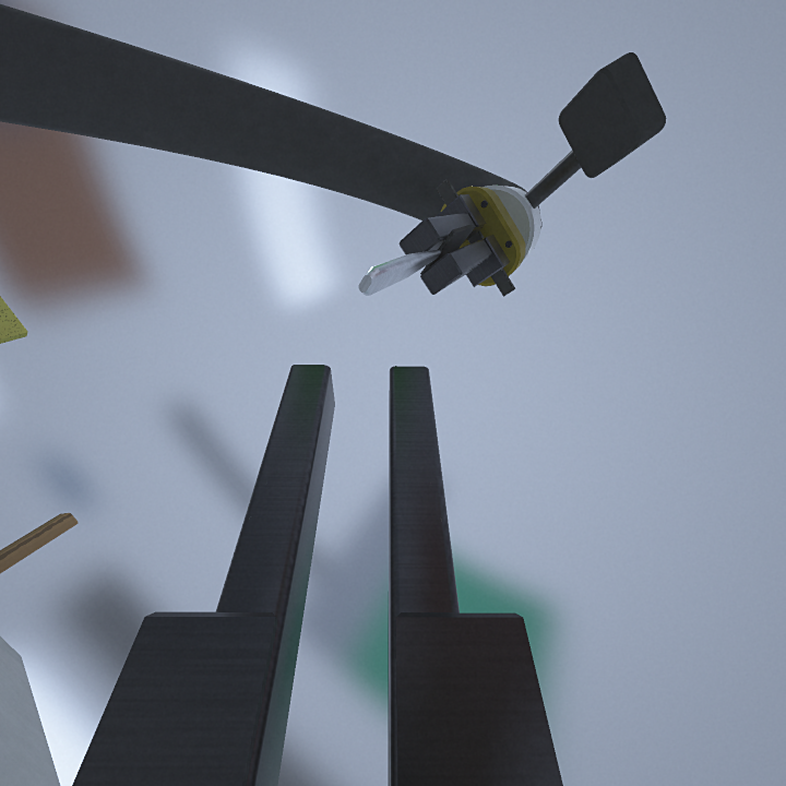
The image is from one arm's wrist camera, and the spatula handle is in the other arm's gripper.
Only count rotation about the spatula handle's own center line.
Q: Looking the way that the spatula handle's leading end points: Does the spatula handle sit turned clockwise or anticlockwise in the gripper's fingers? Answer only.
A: clockwise
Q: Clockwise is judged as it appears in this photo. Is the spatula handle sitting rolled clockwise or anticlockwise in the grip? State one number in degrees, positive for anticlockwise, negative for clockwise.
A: 14
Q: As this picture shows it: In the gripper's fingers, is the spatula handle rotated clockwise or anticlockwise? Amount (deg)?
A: 14° anticlockwise
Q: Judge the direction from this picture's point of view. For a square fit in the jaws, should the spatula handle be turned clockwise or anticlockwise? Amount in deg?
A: 14° clockwise
